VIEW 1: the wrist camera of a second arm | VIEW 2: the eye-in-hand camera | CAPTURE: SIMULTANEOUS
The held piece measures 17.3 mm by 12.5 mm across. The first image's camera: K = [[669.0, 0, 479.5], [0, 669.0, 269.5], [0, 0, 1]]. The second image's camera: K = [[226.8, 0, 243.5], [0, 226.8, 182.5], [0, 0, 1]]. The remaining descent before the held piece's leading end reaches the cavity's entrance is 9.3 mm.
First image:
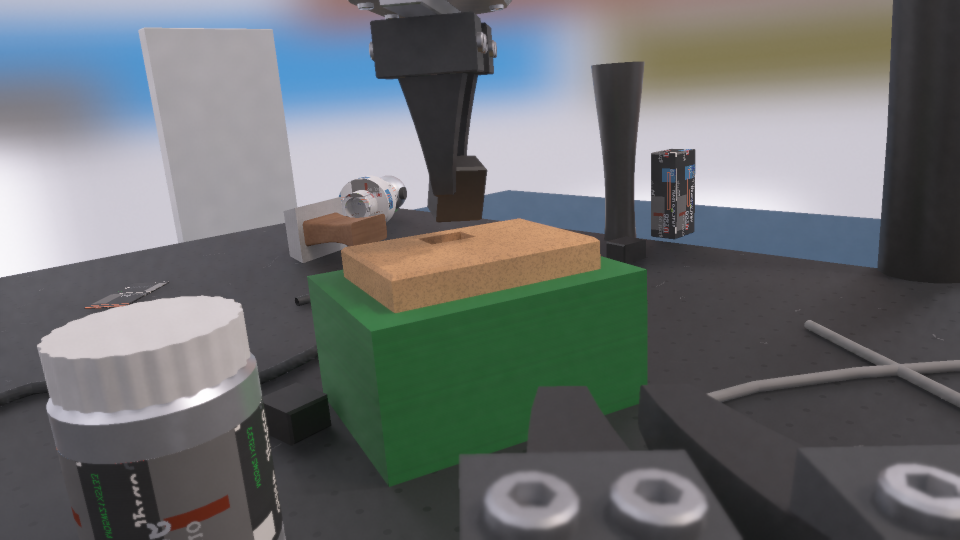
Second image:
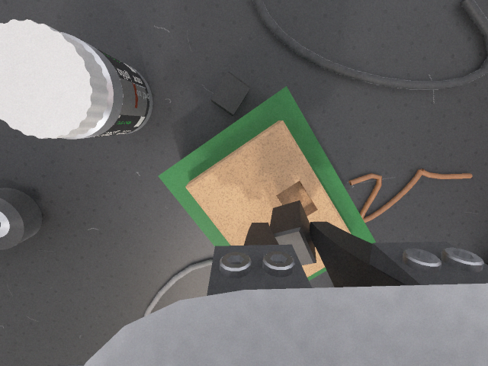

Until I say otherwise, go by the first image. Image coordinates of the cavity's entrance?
(446, 237)
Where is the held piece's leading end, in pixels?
(454, 214)
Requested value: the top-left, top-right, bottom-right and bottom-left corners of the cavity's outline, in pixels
(417, 238), (460, 231), (476, 236), (431, 244)
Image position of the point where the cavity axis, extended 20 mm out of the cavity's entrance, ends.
(442, 184)
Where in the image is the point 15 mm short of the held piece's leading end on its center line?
(457, 176)
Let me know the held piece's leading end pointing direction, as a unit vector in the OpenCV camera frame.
[-0.10, 0.86, 0.50]
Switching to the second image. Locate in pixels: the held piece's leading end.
(293, 218)
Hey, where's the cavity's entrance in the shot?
(297, 202)
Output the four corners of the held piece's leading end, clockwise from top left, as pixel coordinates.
(275, 208), (298, 201), (310, 229), (288, 234)
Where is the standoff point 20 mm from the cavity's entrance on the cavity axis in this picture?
(310, 219)
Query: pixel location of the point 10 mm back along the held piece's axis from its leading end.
(292, 232)
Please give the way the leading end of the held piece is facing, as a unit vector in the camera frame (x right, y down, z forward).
[0.20, -0.44, 0.88]
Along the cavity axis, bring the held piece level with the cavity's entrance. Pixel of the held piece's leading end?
(288, 210)
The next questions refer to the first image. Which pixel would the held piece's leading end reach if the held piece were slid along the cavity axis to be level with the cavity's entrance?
(456, 239)
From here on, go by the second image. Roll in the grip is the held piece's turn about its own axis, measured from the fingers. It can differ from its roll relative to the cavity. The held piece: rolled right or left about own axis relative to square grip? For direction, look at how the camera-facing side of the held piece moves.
left
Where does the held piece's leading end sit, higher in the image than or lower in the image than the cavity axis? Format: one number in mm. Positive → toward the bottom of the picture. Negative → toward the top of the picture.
4
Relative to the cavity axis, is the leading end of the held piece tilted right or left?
right
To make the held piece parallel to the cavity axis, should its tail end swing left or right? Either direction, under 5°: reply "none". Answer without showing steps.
right
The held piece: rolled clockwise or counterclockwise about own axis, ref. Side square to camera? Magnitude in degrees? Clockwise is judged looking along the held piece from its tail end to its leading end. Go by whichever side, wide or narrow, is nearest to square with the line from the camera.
22° counterclockwise
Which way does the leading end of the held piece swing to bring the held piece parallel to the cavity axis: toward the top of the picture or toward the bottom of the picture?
down
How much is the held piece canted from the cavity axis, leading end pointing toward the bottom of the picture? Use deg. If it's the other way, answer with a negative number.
-11
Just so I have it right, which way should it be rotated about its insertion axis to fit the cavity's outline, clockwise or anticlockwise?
Anticlockwise
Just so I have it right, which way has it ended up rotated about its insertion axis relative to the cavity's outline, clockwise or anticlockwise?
Clockwise
